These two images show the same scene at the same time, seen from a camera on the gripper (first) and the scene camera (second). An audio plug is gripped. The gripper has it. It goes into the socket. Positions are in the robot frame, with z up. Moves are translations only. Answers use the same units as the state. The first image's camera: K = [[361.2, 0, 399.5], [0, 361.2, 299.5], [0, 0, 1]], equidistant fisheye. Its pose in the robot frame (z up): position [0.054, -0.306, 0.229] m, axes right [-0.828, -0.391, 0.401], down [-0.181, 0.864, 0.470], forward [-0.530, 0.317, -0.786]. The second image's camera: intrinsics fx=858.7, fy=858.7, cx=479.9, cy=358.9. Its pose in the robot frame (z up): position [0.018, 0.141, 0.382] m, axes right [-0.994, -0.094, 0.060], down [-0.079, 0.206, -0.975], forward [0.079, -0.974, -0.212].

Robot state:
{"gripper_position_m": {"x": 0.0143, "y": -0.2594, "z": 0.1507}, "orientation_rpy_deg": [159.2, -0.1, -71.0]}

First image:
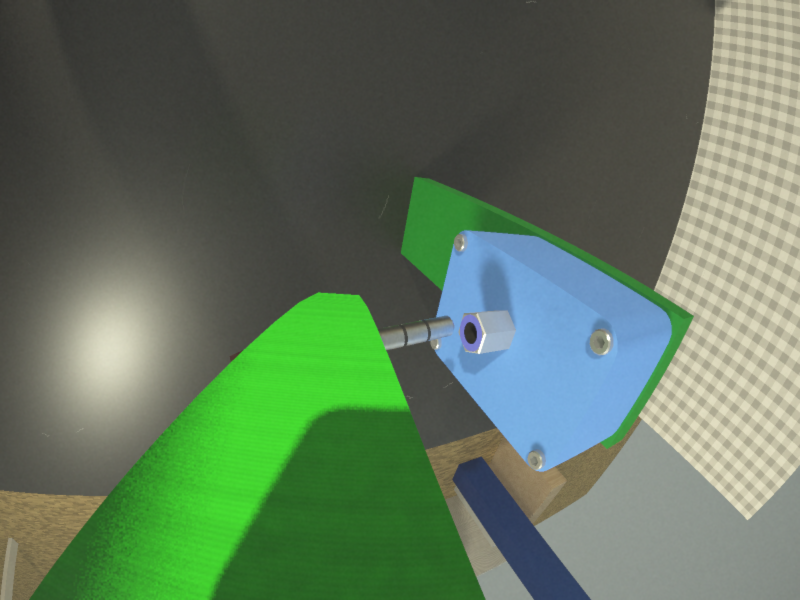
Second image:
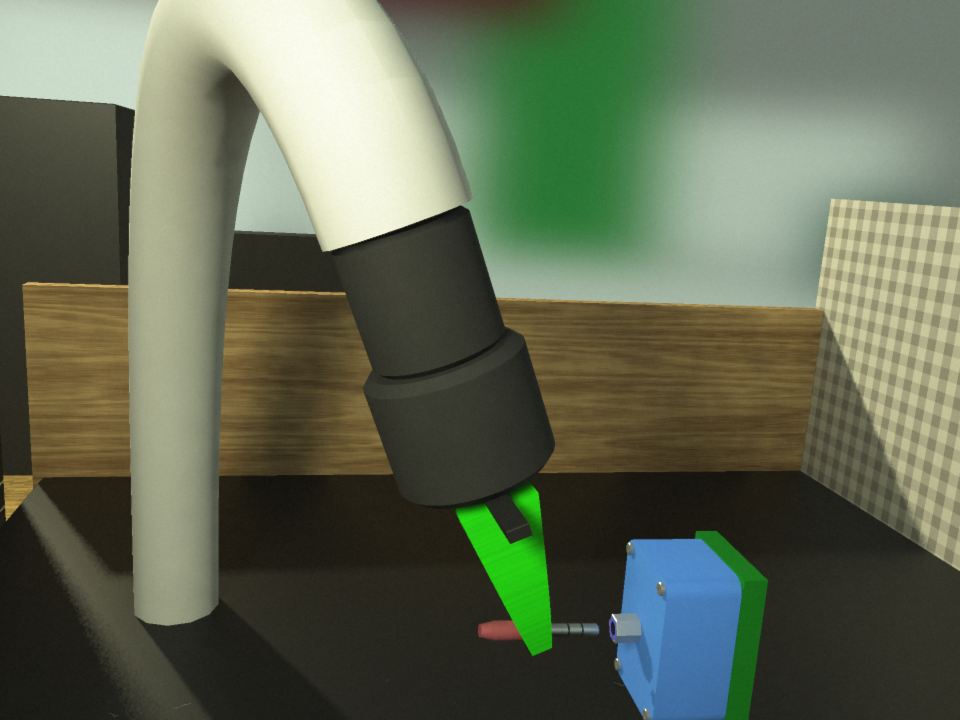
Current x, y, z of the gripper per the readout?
{"x": 0.0143, "y": -0.2594, "z": 0.1507}
